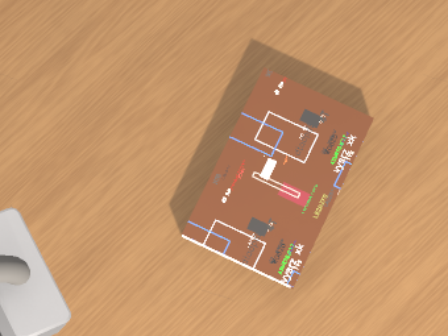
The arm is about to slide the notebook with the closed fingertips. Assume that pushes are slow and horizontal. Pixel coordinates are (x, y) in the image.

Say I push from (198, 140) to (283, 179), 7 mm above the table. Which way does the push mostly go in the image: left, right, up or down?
right

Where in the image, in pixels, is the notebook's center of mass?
(278, 177)

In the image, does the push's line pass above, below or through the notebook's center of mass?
Through it

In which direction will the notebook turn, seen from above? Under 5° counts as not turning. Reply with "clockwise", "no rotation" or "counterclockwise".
no rotation
